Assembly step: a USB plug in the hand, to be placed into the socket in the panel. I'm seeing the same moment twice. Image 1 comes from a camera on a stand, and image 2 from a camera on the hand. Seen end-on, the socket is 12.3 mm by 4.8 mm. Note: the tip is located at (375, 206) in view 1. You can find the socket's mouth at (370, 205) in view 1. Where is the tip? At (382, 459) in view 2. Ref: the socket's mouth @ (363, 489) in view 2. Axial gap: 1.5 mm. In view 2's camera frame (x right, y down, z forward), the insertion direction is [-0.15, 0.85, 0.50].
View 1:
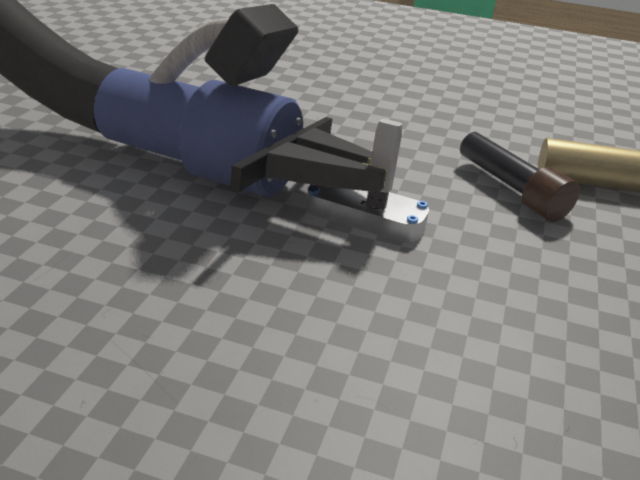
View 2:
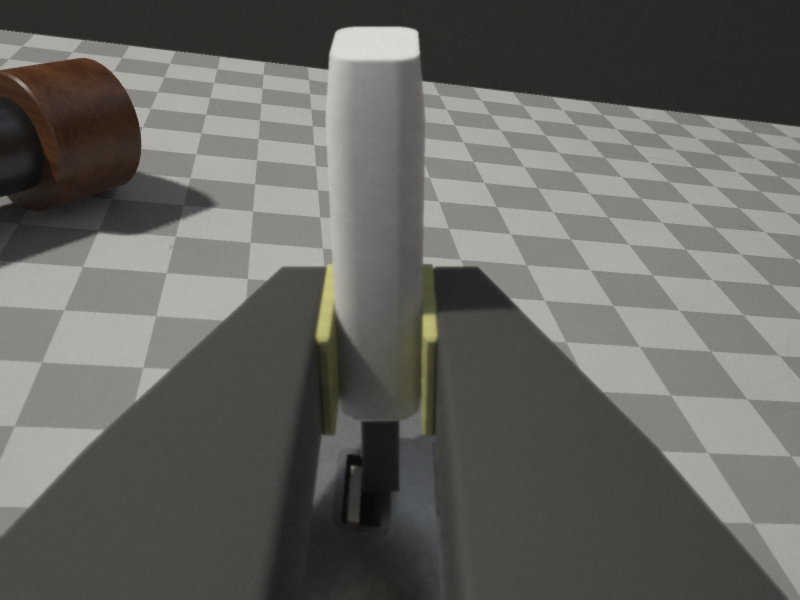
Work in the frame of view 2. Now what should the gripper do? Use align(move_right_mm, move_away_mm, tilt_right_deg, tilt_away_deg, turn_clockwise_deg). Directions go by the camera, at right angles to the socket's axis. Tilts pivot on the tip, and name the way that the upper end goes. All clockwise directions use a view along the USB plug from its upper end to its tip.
align(-1.7, -4.4, 9, 1, 0)
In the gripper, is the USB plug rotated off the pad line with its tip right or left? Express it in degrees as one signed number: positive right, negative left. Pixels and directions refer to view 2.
0
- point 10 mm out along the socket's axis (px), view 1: (372, 190)
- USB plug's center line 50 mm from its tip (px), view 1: (389, 126)
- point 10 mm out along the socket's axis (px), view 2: (374, 427)
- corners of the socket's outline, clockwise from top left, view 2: (346, 453), (382, 458), (381, 528), (340, 523)
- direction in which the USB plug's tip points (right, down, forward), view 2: [0.00, 0.85, 0.52]
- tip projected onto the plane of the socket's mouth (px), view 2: (380, 467)
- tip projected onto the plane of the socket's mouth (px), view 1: (375, 208)
